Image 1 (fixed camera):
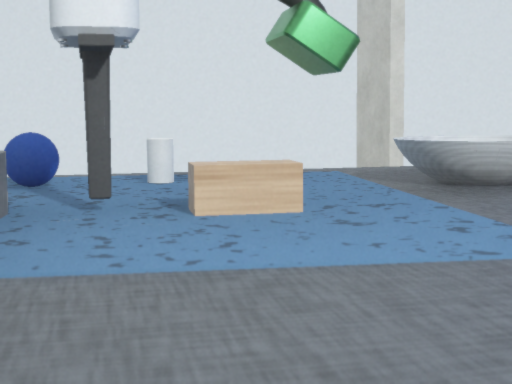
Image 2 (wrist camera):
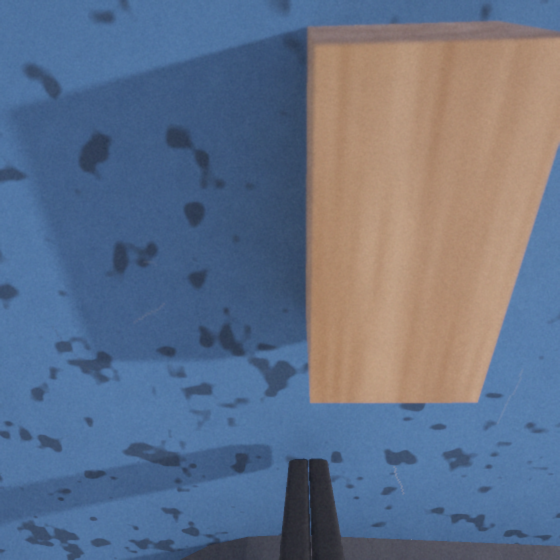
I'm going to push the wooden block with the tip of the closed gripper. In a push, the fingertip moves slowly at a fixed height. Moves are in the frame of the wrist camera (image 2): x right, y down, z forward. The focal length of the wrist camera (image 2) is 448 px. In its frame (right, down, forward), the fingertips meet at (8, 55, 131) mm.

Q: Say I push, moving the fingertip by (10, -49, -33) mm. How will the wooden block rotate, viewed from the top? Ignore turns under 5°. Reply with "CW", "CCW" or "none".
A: none

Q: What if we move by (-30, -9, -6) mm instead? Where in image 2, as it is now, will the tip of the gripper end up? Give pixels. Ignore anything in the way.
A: (201, 446)
